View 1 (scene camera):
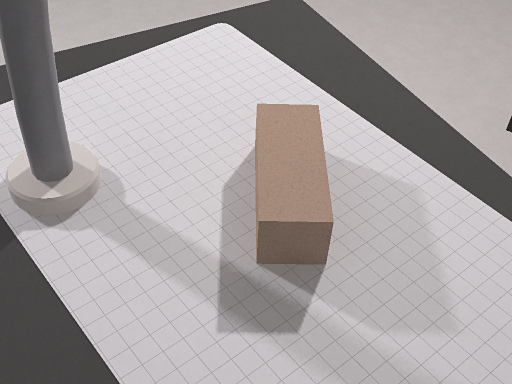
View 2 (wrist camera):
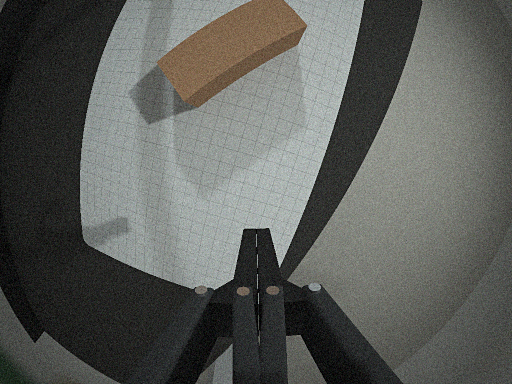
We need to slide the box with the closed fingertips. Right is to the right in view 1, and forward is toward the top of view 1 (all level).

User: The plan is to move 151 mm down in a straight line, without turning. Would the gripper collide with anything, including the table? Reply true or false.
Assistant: false
